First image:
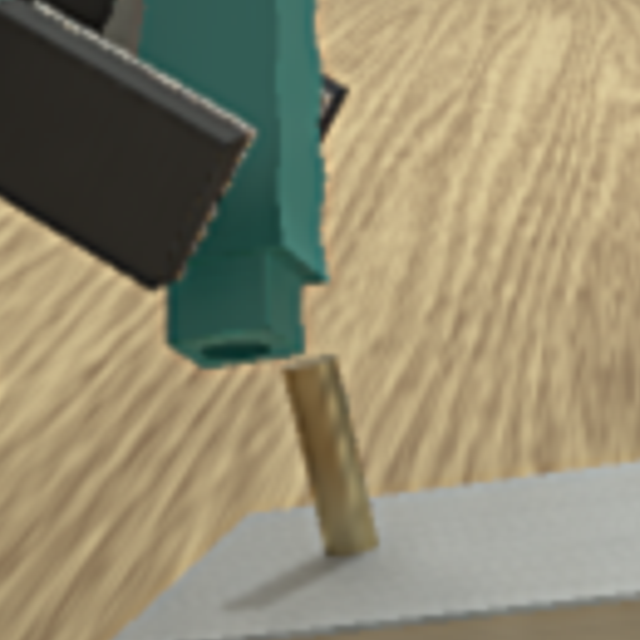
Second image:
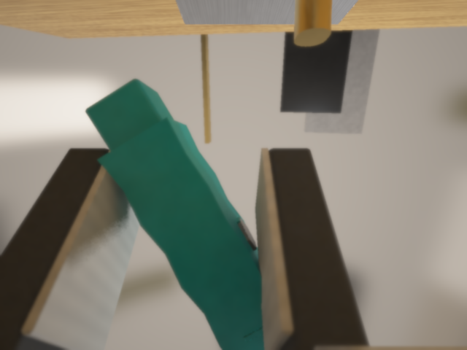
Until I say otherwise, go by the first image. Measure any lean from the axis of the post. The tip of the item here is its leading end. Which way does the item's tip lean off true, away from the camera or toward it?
Toward
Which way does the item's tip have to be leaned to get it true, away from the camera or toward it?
Away
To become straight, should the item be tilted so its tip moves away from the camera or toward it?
It should be tilted so its tip moves away from the camera.
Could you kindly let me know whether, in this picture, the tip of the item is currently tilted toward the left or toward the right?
The tip is tilted toward the left.
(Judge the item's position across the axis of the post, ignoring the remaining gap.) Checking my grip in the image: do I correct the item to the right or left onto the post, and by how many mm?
Right, 8.2 mm
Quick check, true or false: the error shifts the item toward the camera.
True
